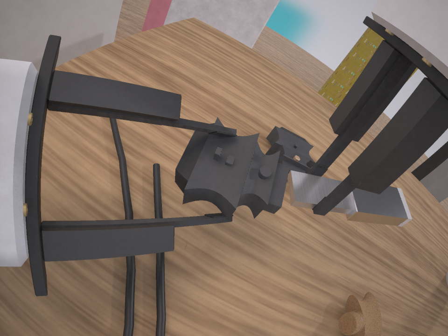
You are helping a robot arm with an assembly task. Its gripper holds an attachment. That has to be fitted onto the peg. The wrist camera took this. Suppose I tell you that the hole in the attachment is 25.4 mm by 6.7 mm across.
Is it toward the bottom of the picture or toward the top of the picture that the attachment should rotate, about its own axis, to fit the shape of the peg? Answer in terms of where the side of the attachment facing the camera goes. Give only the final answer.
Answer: Up

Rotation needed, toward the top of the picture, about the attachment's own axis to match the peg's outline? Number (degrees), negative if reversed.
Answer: +9

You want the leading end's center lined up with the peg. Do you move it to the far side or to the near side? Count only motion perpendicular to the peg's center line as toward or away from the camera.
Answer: Far side

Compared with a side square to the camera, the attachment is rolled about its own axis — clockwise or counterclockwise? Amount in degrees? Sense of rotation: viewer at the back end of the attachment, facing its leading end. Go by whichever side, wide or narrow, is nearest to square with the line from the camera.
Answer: 32° counterclockwise

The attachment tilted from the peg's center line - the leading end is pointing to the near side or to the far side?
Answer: Near side

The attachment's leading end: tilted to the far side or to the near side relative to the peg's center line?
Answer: Near side

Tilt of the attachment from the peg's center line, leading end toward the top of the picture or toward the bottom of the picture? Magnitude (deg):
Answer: 10° down

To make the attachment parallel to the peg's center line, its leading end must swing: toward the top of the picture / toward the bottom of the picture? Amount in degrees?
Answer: 10° up

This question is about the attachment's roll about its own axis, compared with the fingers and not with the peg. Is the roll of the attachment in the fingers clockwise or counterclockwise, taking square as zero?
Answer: Counterclockwise
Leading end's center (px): (282, 190)
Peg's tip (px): (290, 187)
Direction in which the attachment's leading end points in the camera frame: [0.93, 0.36, 0.02]
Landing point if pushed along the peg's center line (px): (292, 192)
